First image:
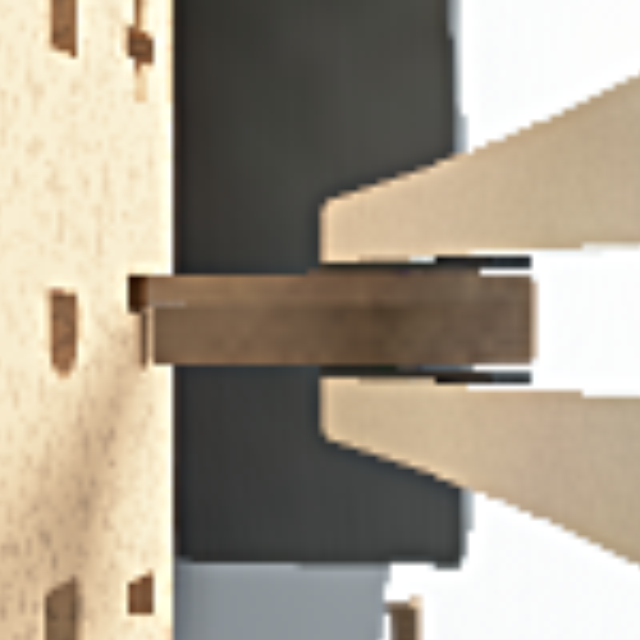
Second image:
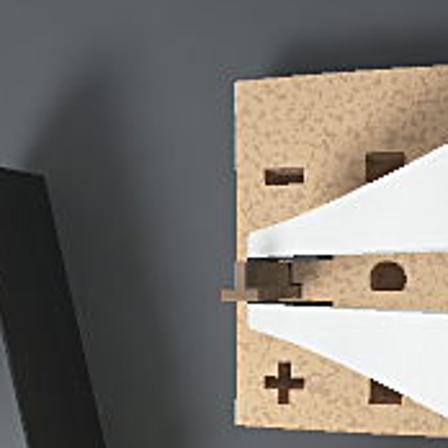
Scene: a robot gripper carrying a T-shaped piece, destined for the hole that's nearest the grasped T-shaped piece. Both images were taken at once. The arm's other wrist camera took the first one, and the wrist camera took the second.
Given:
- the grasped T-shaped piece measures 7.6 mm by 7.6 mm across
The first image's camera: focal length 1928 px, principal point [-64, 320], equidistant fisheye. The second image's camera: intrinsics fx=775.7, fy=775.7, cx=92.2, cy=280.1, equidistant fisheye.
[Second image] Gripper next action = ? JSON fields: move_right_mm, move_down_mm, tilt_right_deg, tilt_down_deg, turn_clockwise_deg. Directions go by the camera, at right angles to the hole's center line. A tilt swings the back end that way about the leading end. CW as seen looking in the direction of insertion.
{"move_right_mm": 0.0, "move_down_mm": -0.1, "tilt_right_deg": 0, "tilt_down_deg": 0, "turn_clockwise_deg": 0}

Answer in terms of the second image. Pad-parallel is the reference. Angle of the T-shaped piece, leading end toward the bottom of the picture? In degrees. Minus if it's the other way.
0
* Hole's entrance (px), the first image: [141, 322]
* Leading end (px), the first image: [153, 320]
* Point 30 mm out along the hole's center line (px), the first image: [496, 321]
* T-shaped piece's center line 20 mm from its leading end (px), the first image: [388, 319]
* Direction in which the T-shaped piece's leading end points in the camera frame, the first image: [-0.94, 0.00, 0.34]
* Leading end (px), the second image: [284, 280]
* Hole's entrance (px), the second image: [285, 279]
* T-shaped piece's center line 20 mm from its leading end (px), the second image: [258, 280]
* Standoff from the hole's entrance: 1.1 mm
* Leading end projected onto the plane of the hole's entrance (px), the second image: [285, 280]
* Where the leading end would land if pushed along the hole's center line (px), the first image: [141, 320]
